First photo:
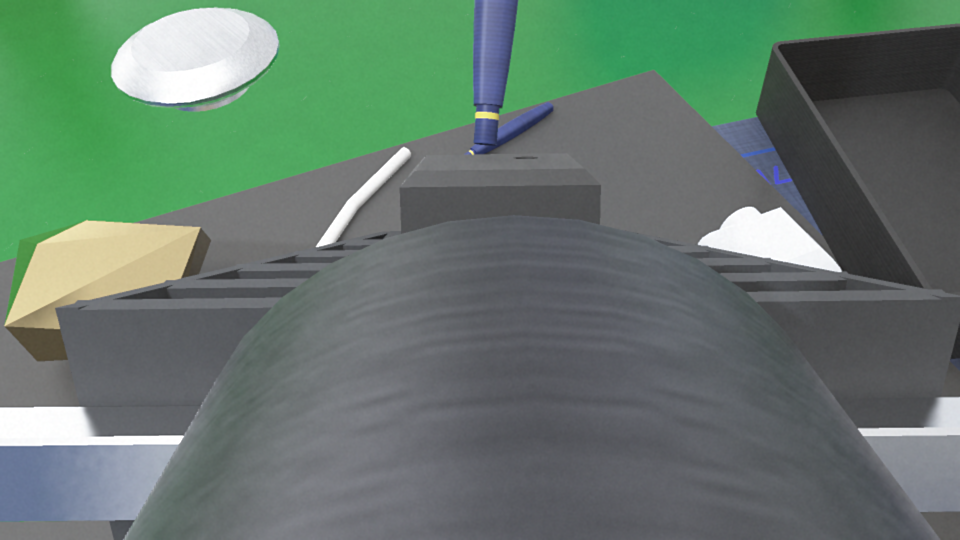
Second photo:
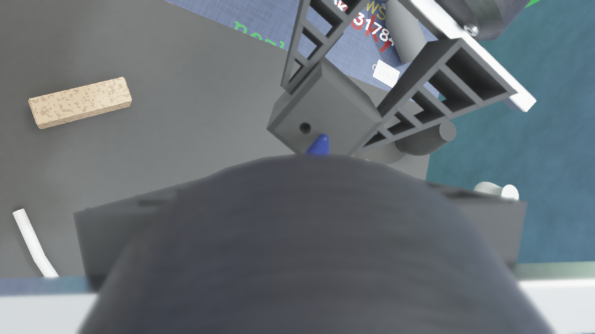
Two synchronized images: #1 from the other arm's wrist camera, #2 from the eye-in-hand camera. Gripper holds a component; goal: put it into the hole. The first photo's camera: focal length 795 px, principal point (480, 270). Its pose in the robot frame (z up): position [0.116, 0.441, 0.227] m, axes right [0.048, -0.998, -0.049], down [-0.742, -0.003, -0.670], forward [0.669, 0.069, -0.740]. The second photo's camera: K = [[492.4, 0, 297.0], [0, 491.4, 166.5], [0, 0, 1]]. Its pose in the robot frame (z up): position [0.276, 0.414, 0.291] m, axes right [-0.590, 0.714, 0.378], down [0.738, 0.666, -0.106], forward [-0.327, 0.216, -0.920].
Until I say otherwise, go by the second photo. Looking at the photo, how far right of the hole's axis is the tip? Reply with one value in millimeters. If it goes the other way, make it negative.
5.9

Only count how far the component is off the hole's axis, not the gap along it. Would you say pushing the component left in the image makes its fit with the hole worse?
No

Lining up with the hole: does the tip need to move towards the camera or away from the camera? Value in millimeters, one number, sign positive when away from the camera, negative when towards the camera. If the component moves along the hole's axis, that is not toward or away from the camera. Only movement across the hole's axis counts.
-3.1

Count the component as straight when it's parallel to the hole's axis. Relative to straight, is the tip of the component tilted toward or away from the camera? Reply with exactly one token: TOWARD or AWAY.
TOWARD

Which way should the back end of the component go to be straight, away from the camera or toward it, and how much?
Toward the camera, 3 degrees.

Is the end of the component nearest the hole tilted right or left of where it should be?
right

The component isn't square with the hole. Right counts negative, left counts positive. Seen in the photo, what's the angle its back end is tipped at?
10°
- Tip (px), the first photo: (485, 144)
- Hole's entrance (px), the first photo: (526, 157)
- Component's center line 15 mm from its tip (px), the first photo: (492, 45)
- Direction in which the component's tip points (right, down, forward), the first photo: [-0.08, 0.99, 0.07]
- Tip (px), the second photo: (323, 138)
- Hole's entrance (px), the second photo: (304, 128)
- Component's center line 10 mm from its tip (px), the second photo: (318, 149)
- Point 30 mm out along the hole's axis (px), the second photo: (304, 157)
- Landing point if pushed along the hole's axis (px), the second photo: (323, 136)
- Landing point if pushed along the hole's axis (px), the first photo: (485, 159)

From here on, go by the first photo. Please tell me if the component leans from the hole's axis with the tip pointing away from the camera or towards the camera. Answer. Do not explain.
Towards

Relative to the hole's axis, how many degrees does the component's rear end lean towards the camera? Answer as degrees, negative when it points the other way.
-9
